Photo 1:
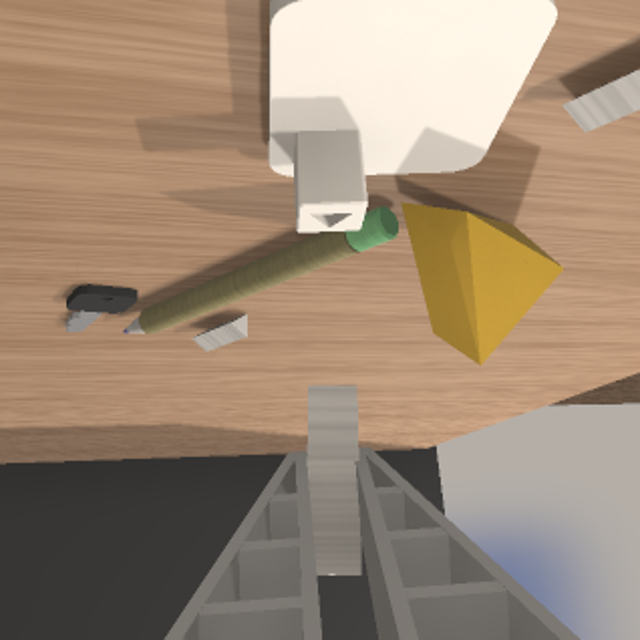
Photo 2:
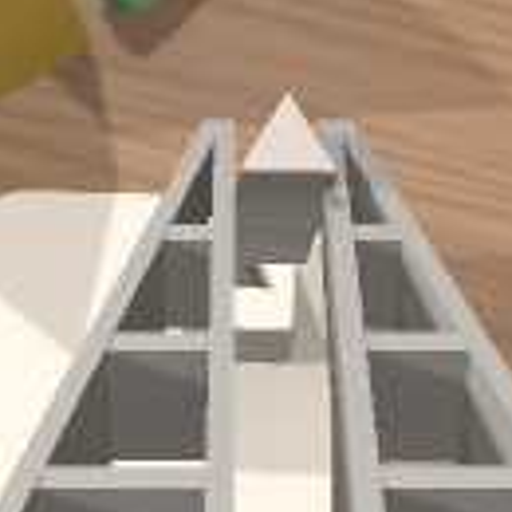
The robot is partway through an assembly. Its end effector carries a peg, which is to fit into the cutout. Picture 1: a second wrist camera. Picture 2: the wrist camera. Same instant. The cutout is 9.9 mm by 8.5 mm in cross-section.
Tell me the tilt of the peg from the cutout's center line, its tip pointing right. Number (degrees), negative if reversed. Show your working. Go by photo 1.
Tip at (332, 388)
20 mm back along its center line: (332, 510)
If it were straight, that would be at (340, 510)
The difference has a component of 7.2 px left
At about 5.69 px/mm, that's 7.2 / 5.69 = 1.3 mm
Its rear end leans asin(1.3 / 20) = 4° that way, so its tip points right
Final answer: 4
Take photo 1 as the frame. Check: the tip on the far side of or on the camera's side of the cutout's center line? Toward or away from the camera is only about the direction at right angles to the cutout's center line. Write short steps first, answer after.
Photo 1: tip at (332, 388), cutout at (331, 218)
Photo 2: tip at (264, 240), cutout at (239, 267)
Let g be the gap along the axis, d the offset away from photo 1's camera, and s the offset to the right in photo 1
s ≈ -2.2 mm
In photo 1 it looks 31.5 mm out along the axis: 0.93 g + 0.37 d = 31.5
In photo 2 it looks 2.9 mm out along the axis: 0.3 g + 0.95 d - 0.06 s = 2.9
Solving: g = 37.4 mm, d = -8.9 mm
Final answer: Camera's side
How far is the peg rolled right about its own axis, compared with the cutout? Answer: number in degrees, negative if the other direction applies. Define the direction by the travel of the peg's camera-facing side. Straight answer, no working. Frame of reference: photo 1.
-2
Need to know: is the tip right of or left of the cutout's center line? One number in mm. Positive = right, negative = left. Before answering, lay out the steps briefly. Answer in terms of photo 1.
Tip at (332, 388), cutout at (331, 218)
Gap along the axis ≈ 37.3 mm
Pushed straight in, it lands at (320, 204)
Its miss has a component of 9.8 px left
Scale that way ≈ 4.5 px/mm
Offset = 9.8 / 4.5 = 2.2 mm
Final answer: -2.2
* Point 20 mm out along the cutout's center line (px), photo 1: (337, 308)
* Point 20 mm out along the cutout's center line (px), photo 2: (239, 218)
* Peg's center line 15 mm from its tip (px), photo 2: (275, 195)
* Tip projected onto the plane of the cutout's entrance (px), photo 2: (259, 329)
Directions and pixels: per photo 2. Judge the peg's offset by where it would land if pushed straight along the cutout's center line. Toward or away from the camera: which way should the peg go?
Away from the camera
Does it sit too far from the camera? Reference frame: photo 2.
No.
